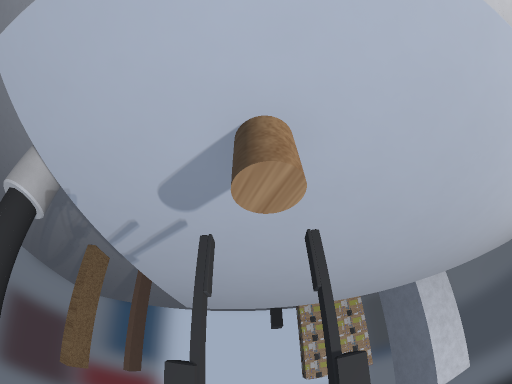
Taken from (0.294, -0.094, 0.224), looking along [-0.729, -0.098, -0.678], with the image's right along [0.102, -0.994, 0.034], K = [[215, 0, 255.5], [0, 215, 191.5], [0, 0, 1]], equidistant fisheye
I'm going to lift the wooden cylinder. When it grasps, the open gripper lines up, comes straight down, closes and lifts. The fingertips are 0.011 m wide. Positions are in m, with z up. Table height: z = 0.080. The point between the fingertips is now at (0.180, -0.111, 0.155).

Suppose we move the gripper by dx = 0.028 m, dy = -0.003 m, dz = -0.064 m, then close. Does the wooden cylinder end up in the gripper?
Yes.

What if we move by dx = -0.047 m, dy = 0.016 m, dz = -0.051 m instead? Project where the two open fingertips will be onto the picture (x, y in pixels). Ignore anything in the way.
(204, 215) and (265, 212)

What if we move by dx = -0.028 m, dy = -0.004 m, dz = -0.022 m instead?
(222, 231) and (295, 227)
